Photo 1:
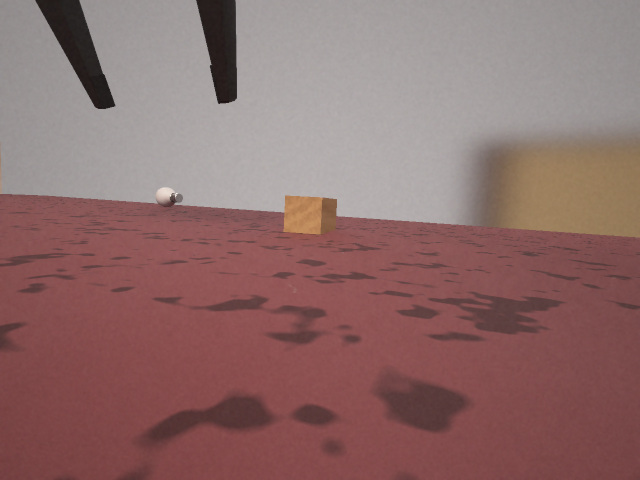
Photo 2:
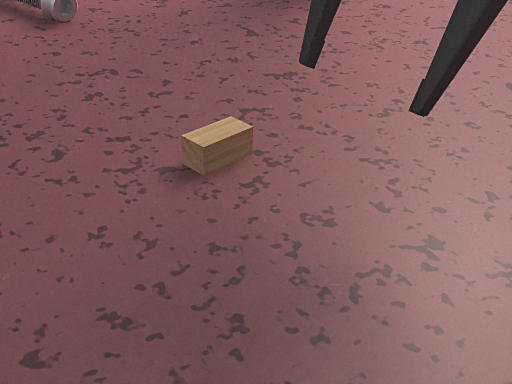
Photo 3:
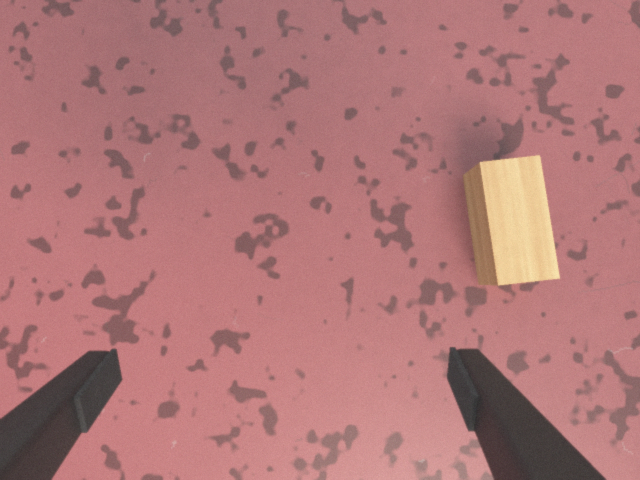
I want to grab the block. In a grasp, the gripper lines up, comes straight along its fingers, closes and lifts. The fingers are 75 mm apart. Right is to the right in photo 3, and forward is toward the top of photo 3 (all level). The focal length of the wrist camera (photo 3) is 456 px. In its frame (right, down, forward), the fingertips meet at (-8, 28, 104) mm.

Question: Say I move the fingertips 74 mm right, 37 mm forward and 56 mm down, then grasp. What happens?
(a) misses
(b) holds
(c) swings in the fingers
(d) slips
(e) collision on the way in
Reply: b
